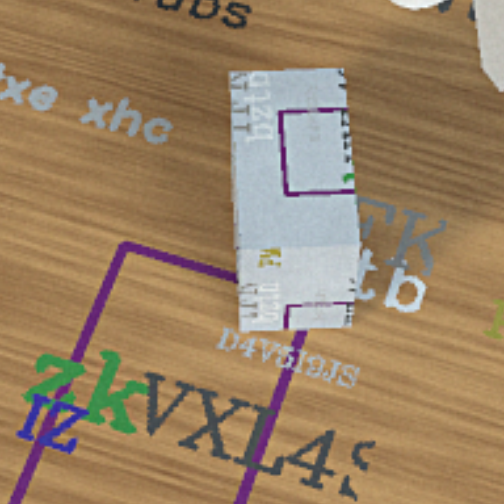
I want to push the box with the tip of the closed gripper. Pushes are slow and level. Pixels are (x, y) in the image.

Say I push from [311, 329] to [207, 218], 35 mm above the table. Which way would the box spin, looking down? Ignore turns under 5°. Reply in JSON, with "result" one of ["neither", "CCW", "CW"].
{"result": "CW"}
